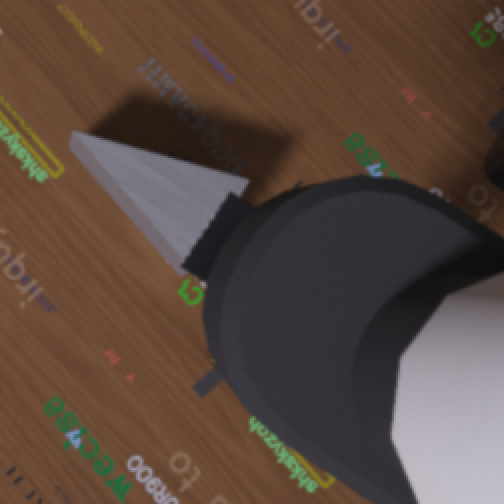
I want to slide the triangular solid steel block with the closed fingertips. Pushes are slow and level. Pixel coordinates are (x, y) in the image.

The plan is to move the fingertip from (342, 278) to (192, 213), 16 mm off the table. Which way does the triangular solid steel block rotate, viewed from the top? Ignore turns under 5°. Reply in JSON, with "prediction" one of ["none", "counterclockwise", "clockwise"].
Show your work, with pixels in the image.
In the image, it goes mostly left.
The center of mass is at (165, 199).
The push's line passes through the center of mass.
Pushing left, through the center of mass, slides it with almost no turn.
Answer: {"prediction": "none"}
